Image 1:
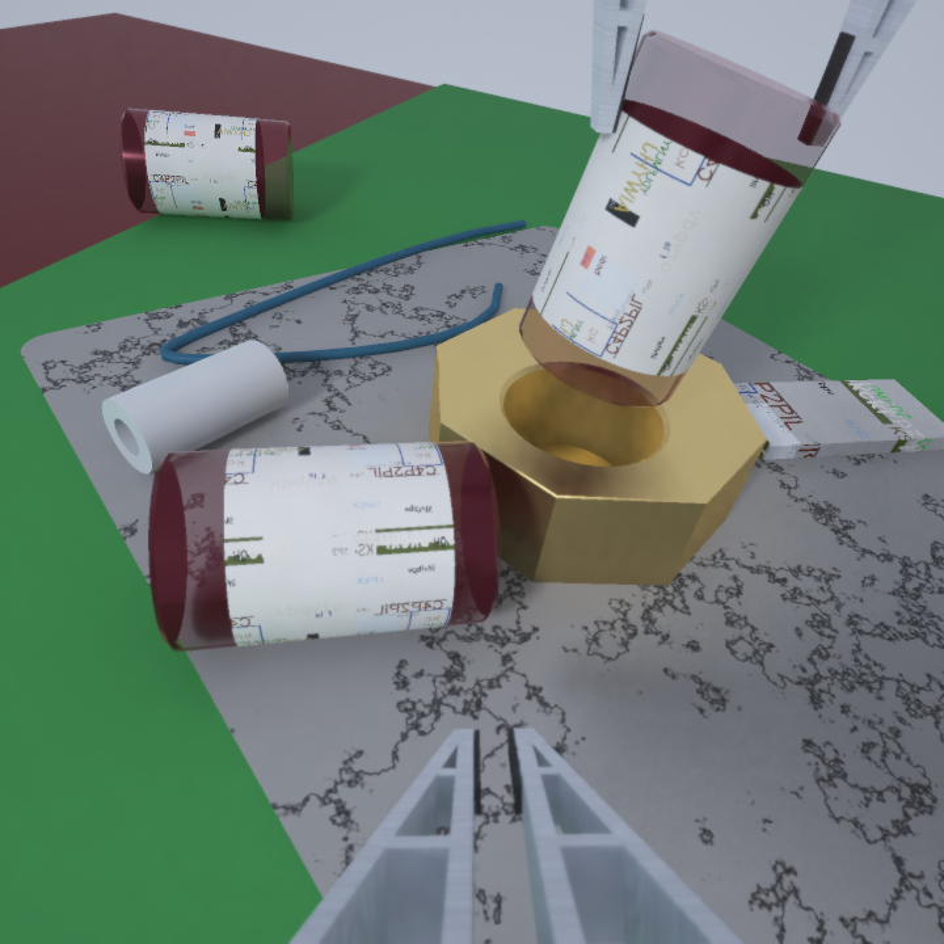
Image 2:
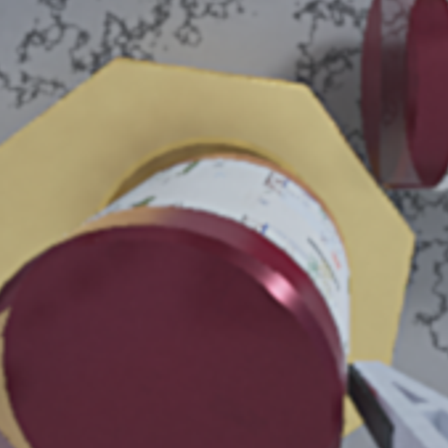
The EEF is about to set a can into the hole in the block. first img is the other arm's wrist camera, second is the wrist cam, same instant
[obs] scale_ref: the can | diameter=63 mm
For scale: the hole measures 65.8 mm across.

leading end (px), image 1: x=594, y=359
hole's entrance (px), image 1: x=584, y=409
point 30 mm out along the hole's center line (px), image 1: x=602, y=345
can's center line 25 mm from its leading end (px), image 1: x=625, y=300
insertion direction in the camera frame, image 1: [-0.12, 0.74, 0.66]
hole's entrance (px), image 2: x=209, y=258
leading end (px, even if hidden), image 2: x=226, y=273
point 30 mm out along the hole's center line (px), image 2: x=218, y=284
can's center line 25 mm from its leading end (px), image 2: x=213, y=297
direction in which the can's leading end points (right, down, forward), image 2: [0.22, 0.02, 0.98]
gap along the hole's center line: 25 mm
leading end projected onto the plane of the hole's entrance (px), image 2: x=218, y=252
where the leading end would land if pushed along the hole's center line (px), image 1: x=580, y=411

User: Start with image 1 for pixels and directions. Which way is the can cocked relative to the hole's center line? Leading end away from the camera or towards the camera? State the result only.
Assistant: towards

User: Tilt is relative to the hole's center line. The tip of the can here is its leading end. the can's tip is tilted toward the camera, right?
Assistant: yes

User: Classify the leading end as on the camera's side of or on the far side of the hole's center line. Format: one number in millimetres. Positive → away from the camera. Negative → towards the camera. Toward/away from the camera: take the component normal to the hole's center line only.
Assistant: -3

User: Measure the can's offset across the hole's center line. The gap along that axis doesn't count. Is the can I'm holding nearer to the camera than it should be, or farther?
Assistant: It's nearer than it should be.

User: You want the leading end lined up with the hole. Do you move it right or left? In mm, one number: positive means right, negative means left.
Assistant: 1

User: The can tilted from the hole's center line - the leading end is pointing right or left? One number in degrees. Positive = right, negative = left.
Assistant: -11

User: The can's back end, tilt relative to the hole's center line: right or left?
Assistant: right
